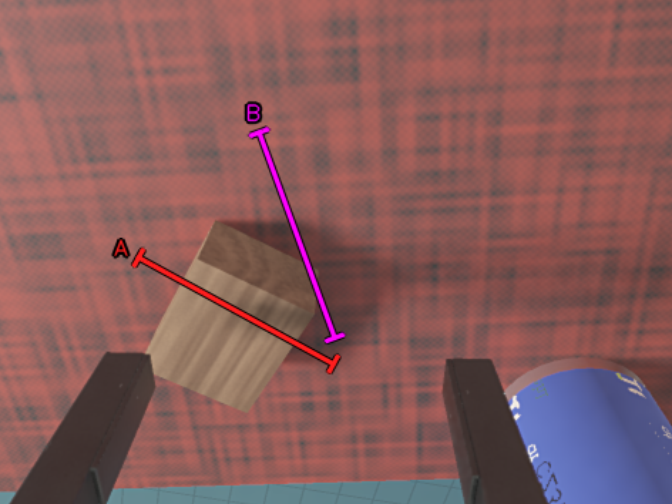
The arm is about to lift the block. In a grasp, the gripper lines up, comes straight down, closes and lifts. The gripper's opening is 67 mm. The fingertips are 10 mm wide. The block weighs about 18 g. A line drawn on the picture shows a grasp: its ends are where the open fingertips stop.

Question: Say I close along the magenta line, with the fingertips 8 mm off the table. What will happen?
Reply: A finger catches its edge, and pushes it aside.
